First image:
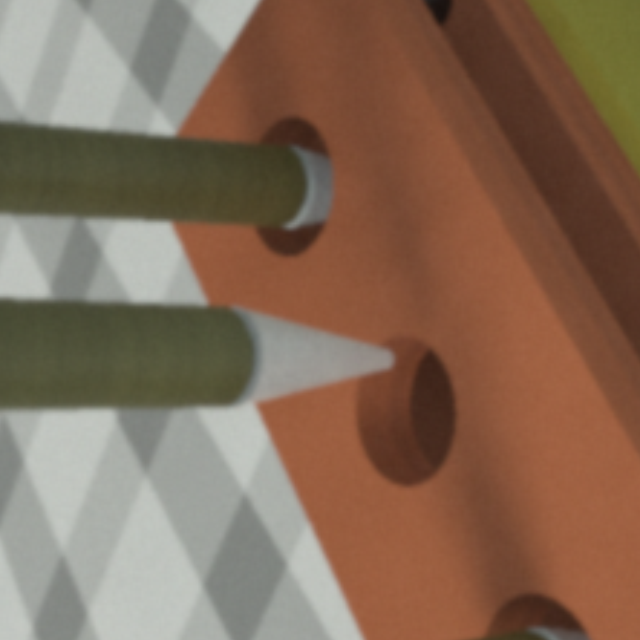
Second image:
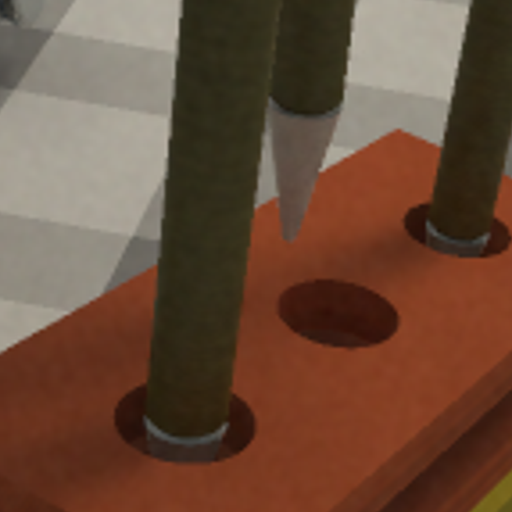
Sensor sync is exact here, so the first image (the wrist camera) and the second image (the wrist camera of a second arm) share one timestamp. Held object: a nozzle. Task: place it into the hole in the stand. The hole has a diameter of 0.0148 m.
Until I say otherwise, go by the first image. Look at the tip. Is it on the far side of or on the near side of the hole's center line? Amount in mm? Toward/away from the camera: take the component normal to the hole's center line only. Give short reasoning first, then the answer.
The first image: tip at (387, 359), hole at (404, 411)
The second image: tip at (289, 237), hole at (338, 312)
Let g be the gap along the axis, d the offset away from the first image's camera, and s the offset downward in the first image
s ≈ -5.0 mm
In the first image it looks 1.3 mm out along the axis: 0.75 g + 0.67 d + 0.01 s = 1.3
In the second image it looks 7.8 mm out along the axis: 0.84 g - 0.48 d + 0.24 s = 7.8
Solving: g = 7.2 mm, d = -6.1 mm
So: 6.1 mm to the near side
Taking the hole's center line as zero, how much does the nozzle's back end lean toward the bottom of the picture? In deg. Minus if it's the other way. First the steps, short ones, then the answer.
Tip at (387, 359)
30 mm back along its center line: (104, 355)
If it were straight, that would be at (103, 366)
The difference has a component of 10.8 px toward the top of the picture
At about 12.6 px/mm, that's 10.8 / 12.6 = 0.9 mm
Its back end leans asin(0.9 / 30) = 2° that way, so its tip points toward the bottom of the picture
So: -2
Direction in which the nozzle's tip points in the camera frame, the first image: [0.75, 0.00, 0.66]
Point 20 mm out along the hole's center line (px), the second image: (363, 165)
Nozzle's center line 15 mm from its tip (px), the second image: (301, 123)
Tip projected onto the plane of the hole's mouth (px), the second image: (281, 288)
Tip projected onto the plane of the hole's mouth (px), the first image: (444, 357)
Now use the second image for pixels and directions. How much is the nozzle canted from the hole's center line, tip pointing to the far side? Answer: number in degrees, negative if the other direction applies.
0
